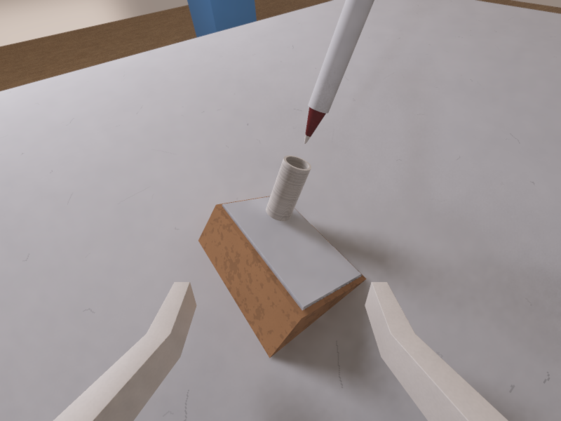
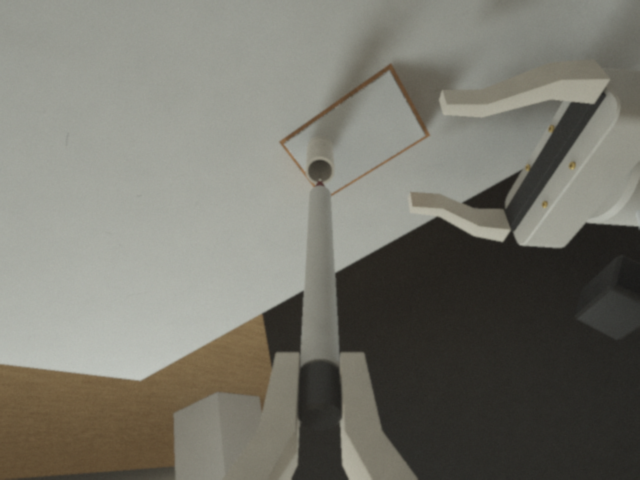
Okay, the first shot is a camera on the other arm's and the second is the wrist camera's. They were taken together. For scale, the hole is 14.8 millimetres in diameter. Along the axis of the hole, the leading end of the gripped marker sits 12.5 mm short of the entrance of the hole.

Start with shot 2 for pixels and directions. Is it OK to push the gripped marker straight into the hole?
Yes. It's lined up and straight, so guide it straight in.

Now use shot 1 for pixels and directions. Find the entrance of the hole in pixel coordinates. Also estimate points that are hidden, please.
(297, 162)

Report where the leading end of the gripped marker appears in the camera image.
(304, 143)

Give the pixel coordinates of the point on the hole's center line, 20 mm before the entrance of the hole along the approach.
(309, 131)

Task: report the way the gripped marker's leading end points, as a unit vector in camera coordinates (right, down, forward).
[-0.30, 0.78, 0.54]

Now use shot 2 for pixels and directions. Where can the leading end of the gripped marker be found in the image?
(320, 179)

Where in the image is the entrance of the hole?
(320, 171)

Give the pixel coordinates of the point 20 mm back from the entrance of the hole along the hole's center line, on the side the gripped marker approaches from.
(320, 185)

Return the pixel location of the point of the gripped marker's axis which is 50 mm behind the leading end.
(320, 224)

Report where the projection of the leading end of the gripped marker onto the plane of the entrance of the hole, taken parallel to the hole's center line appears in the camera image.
(320, 171)

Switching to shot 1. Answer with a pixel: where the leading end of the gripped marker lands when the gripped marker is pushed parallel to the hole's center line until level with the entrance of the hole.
(297, 162)
